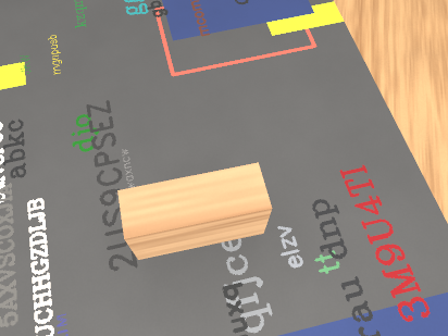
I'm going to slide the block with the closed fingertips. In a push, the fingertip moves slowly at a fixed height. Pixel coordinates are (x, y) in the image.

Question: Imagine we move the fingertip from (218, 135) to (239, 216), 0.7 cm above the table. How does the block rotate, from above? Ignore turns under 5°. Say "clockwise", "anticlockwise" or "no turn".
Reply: clockwise
